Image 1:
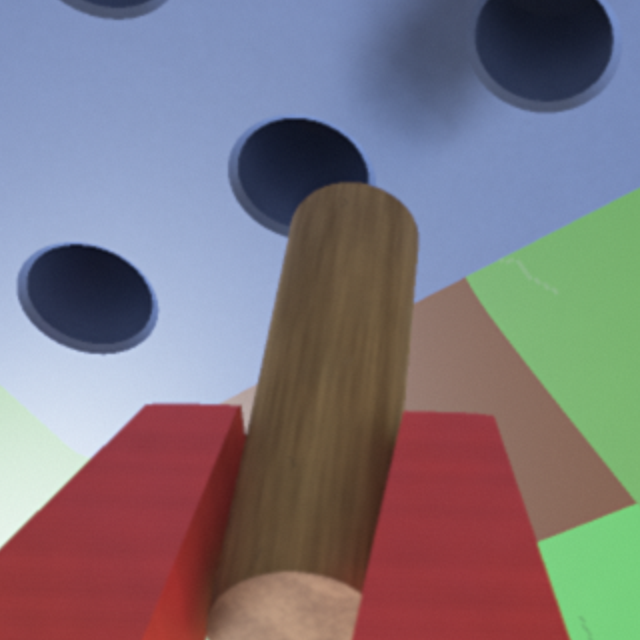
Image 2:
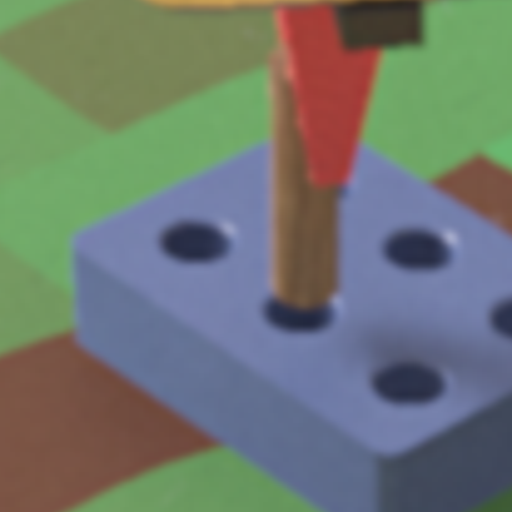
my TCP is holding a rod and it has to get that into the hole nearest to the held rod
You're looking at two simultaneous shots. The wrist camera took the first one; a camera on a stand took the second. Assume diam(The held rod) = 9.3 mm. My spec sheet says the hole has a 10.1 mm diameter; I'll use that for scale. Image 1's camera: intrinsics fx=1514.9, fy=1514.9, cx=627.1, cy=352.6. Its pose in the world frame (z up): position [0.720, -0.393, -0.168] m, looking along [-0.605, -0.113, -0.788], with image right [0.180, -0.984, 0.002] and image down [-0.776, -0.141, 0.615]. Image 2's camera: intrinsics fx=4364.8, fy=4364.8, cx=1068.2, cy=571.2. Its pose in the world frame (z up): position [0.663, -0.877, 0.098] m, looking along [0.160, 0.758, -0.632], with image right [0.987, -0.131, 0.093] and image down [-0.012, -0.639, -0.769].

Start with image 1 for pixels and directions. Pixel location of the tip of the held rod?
(355, 237)
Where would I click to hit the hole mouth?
(302, 179)
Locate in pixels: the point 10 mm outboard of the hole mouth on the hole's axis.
(278, 253)
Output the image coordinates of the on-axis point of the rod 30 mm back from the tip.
(311, 527)
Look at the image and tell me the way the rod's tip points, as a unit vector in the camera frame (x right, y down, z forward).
[-0.06, -0.61, 0.79]
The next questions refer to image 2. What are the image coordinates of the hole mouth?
(301, 309)
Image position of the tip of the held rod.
(306, 286)
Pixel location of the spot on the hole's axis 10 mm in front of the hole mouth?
(300, 250)
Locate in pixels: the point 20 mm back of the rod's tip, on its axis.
(305, 170)
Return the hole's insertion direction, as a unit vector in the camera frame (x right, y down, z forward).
[-0.09, 0.77, 0.63]
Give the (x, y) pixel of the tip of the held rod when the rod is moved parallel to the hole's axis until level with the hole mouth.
(307, 331)
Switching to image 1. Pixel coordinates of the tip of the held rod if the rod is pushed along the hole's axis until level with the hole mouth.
(369, 181)
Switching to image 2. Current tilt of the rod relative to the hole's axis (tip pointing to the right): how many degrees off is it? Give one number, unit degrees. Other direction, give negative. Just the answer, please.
-1
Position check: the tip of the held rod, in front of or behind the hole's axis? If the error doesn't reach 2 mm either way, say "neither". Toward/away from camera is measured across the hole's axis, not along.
In front
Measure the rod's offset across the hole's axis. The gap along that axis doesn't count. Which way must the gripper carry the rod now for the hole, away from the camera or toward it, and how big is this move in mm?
Away from the camera, 5.1 mm.
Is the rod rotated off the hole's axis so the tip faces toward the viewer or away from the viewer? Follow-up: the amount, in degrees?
Away, 3°
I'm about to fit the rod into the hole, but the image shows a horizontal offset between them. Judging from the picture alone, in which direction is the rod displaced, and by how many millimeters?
Right, 0.7 mm.
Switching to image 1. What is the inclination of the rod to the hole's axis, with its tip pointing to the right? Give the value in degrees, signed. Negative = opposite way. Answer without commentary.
-3
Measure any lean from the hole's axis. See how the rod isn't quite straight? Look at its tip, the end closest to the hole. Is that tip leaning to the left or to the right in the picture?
Left
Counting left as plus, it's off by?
-4.9 mm
